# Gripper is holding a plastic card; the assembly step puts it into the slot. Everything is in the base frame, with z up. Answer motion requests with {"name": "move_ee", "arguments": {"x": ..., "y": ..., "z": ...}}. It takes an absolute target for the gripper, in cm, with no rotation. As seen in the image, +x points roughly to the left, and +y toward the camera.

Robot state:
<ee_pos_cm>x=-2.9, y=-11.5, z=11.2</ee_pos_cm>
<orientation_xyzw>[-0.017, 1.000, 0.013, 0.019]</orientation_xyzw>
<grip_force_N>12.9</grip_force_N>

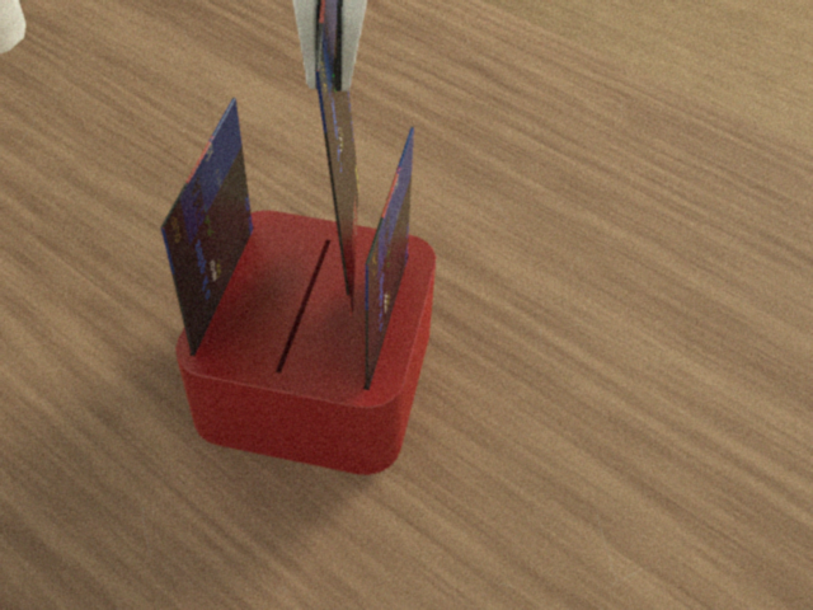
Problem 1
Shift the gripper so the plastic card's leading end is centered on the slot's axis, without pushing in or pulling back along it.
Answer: {"name": "move_ee", "arguments": {"x": -1.4, "y": -10.4, "z": 11.2}}

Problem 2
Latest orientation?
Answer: [-0.017, 1.000, 0.013, 0.019]

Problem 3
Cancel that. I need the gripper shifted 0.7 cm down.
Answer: {"name": "move_ee", "arguments": {"x": -2.9, "y": -11.5, "z": 10.5}}
